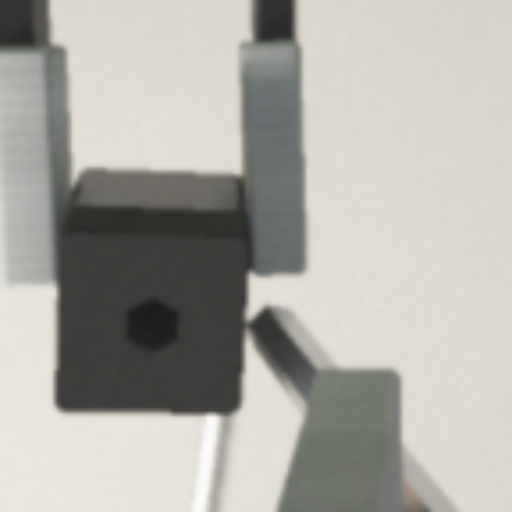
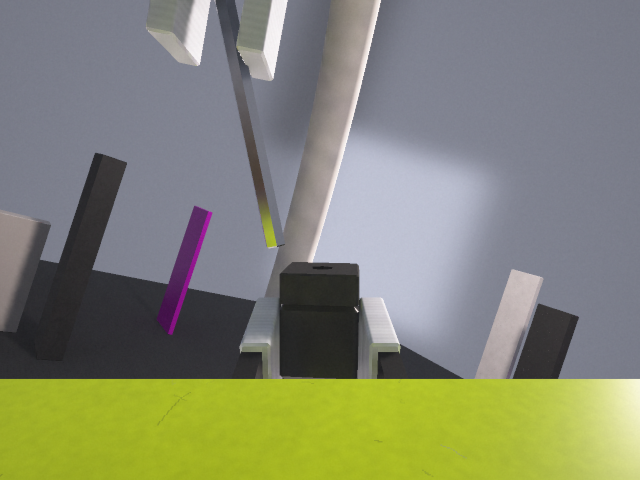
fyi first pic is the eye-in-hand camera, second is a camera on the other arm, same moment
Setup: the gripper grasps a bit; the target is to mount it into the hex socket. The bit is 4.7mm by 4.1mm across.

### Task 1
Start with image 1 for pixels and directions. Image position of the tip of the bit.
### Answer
(270, 326)

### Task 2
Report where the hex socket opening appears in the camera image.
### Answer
(152, 325)

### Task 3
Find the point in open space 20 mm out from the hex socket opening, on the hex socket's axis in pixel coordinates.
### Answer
(144, 411)

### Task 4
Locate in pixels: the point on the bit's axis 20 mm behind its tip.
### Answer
(334, 408)

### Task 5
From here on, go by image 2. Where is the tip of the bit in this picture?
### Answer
(275, 246)

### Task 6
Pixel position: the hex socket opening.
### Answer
(322, 267)

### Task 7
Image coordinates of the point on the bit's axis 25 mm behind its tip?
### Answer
(253, 137)

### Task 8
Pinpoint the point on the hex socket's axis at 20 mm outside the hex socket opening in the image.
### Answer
(323, 180)

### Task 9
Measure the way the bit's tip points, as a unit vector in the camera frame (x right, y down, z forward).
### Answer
[0.19, 0.98, 0.09]

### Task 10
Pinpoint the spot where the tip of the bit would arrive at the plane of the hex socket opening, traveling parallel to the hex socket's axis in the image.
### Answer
(275, 268)

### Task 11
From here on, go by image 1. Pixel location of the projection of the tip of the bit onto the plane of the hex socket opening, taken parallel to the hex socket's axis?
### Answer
(268, 308)

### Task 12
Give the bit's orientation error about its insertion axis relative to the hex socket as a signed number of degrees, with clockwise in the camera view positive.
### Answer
-17°

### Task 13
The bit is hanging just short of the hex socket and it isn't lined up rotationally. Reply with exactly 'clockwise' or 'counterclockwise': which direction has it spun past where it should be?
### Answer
counterclockwise

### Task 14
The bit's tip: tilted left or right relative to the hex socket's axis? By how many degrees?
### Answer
12° left

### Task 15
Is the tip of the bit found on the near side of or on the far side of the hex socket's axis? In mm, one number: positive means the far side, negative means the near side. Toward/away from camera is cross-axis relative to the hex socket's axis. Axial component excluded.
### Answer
-1.3

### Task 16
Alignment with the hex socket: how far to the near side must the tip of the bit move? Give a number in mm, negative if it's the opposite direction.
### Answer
-1.3
